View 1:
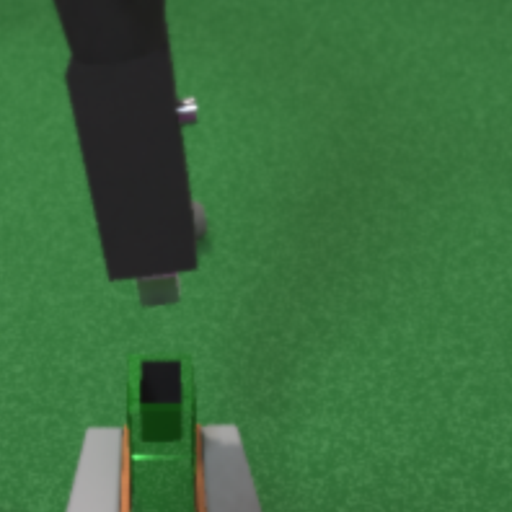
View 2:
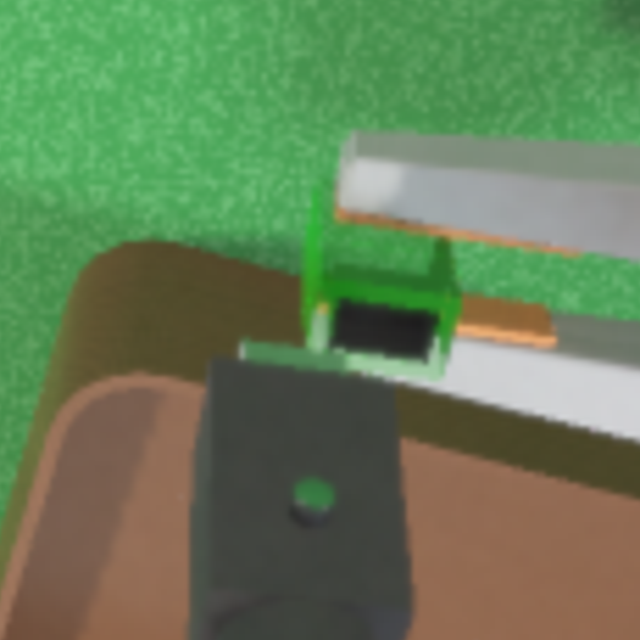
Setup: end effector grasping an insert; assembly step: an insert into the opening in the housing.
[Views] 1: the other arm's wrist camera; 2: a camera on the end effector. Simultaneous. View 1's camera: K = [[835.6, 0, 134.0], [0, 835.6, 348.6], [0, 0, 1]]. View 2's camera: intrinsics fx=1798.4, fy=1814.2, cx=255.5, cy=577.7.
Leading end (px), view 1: [160, 287]
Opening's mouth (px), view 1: [160, 381]
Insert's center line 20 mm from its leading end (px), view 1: [142, 179]
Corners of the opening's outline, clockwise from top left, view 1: [140, 360], [180, 360], [182, 402], [139, 403]
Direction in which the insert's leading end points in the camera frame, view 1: [0.17, 0.80, 0.58]
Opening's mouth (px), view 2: [383, 331]
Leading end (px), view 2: [289, 369]
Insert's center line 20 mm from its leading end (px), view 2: [293, 497]
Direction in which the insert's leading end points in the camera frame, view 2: [-0.01, -0.72, 0.70]
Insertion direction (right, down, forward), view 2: [0.00, -0.62, 0.79]
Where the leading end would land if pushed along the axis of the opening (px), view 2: [287, 314]
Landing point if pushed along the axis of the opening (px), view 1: [161, 344]
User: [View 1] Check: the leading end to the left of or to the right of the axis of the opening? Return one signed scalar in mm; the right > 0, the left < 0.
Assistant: 0.3
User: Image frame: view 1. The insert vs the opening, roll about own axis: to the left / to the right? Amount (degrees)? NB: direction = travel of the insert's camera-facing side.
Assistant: 1° left
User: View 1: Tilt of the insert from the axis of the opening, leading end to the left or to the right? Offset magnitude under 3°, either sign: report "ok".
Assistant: Right
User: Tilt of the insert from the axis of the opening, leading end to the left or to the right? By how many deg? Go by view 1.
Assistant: 8° right
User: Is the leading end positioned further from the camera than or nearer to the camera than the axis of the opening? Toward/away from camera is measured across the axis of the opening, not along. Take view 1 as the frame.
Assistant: Further
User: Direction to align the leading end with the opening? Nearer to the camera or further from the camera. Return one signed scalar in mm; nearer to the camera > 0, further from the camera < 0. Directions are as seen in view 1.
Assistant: 11.1
